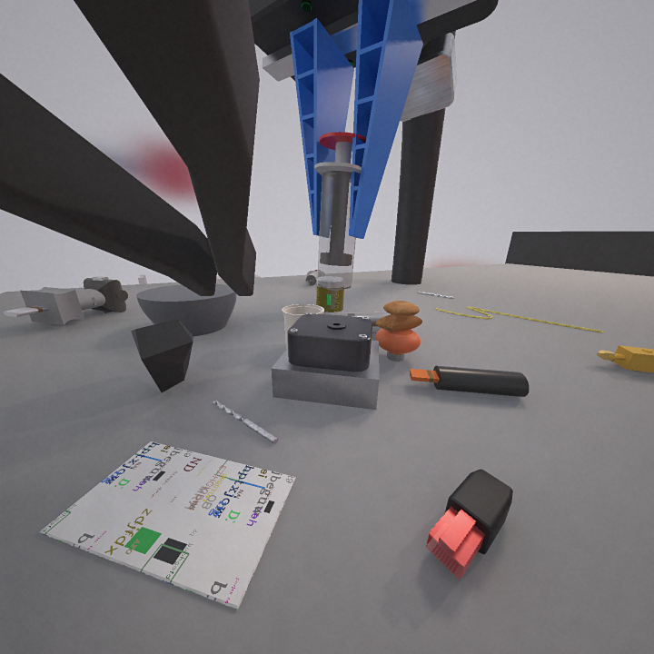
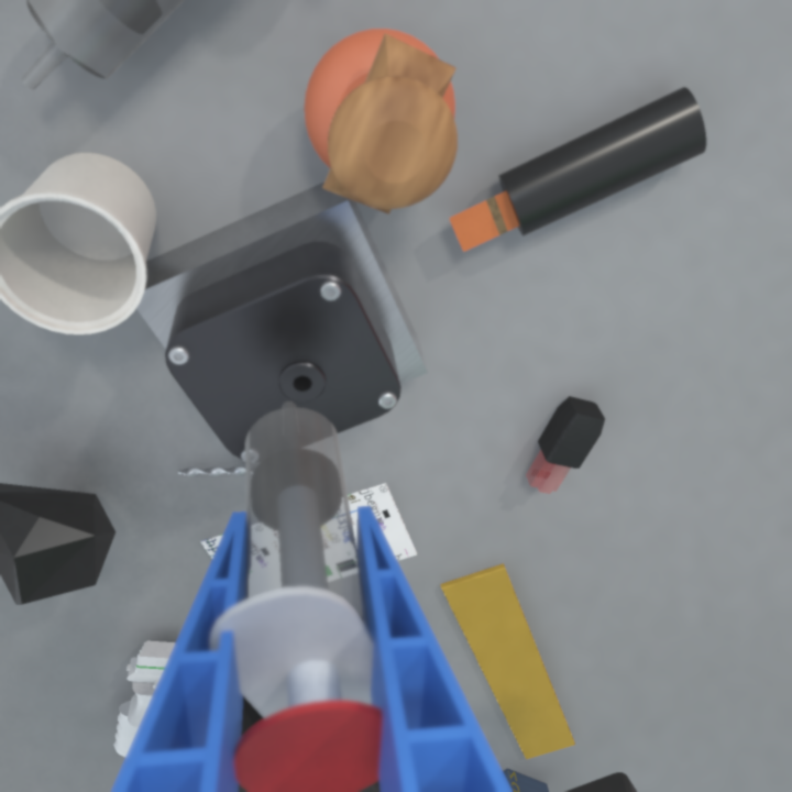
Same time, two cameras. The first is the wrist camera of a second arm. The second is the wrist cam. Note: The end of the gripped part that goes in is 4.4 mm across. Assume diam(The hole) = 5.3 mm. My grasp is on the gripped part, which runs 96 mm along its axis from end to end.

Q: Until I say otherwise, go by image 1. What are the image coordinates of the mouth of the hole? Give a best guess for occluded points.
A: (336, 324)
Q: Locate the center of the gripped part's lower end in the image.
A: (332, 308)
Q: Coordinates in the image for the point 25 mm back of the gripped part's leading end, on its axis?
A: (335, 271)
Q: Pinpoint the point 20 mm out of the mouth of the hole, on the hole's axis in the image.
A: (337, 295)
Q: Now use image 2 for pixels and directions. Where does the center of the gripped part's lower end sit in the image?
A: (289, 406)
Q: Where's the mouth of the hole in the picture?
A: (302, 383)
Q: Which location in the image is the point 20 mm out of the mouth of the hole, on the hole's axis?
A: (304, 428)
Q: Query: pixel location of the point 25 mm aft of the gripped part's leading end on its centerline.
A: (294, 468)
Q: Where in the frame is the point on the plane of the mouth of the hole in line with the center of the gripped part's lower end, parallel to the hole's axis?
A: (288, 384)
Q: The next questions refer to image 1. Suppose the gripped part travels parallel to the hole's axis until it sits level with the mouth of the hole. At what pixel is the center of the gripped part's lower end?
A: (332, 323)
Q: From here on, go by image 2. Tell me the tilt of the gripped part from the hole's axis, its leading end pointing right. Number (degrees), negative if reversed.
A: -3
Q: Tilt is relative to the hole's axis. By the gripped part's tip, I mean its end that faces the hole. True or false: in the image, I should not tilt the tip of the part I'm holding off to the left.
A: True
